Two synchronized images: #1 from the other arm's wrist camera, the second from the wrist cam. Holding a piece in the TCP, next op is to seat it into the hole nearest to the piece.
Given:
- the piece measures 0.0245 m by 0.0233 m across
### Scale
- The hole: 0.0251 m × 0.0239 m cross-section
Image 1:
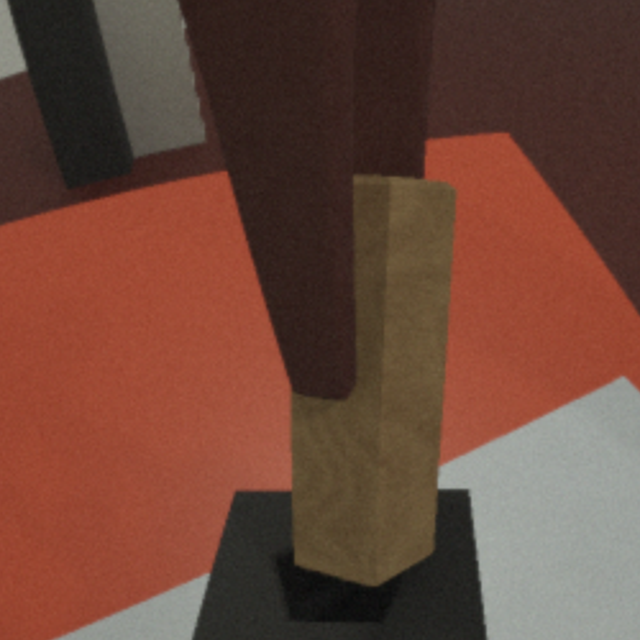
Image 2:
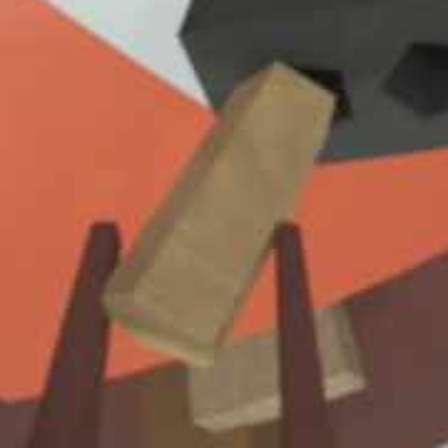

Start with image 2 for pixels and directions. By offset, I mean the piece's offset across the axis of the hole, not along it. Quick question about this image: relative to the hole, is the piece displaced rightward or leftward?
It's displaced leftward.

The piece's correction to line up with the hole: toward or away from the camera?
Away

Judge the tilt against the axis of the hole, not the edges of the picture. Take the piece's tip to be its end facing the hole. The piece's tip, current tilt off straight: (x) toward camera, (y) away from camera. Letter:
x

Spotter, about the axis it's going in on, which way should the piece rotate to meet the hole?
Counterclockwise

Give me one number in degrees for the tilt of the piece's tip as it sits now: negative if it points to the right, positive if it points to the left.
-15°

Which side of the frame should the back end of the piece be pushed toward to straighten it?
Right
